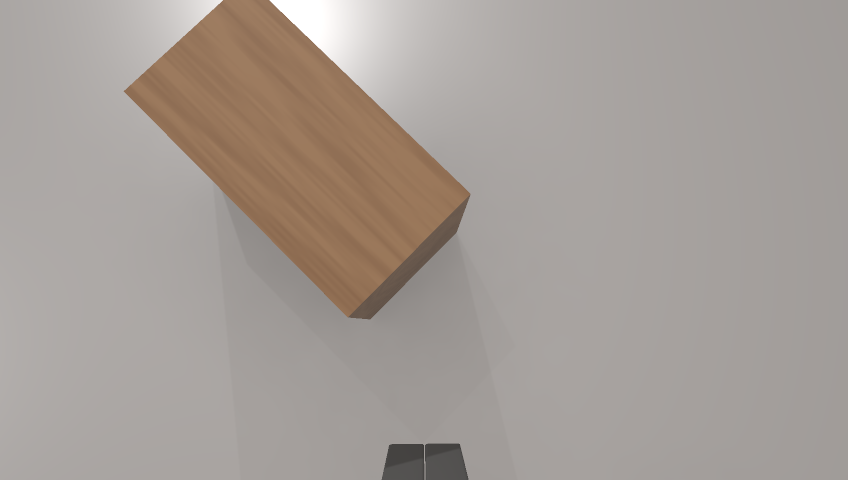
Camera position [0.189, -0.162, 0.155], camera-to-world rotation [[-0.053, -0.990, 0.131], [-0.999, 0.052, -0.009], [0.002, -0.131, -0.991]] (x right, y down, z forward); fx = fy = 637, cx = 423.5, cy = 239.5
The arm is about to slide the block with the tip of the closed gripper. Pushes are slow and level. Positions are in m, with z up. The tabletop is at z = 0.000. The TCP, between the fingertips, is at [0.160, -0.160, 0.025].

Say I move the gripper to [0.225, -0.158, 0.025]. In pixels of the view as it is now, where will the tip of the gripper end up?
[398, 151]

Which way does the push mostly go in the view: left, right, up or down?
up

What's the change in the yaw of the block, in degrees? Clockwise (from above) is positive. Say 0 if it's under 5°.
-28

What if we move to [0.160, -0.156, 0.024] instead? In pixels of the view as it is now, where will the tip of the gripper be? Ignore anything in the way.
[404, 471]

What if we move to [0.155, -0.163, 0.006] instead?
[435, 477]

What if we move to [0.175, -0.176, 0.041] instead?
[511, 398]

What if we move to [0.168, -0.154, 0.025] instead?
[391, 433]
